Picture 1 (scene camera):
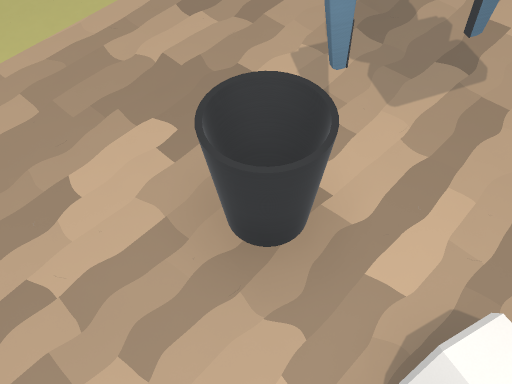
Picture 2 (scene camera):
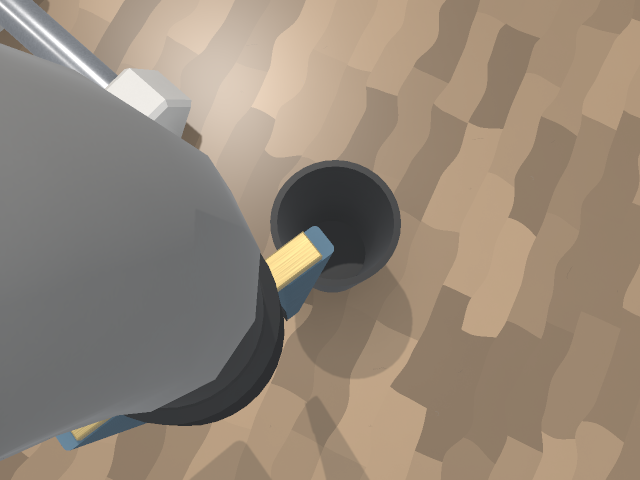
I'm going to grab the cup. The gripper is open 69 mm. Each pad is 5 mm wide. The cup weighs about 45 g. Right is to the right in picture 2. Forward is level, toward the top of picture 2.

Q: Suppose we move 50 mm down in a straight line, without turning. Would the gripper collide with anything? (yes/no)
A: no
